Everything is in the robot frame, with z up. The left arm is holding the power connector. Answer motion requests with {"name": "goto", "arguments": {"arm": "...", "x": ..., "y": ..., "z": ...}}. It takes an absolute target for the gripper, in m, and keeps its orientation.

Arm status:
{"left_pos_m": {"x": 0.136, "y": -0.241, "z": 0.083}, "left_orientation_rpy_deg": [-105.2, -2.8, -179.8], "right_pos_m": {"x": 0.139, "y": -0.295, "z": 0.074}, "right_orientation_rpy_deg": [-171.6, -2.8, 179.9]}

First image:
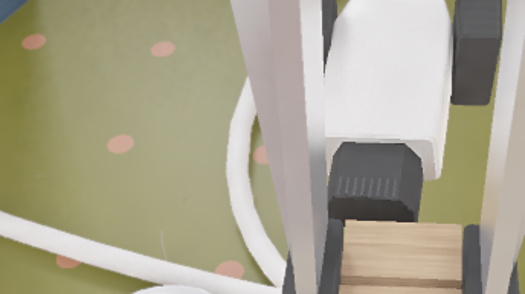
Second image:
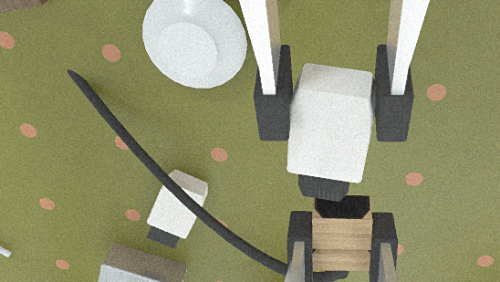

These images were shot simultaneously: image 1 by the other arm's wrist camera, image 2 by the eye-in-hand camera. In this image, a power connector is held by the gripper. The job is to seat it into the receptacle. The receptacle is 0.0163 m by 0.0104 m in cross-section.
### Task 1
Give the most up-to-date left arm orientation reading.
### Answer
[-105.2, -2.8, -179.8]
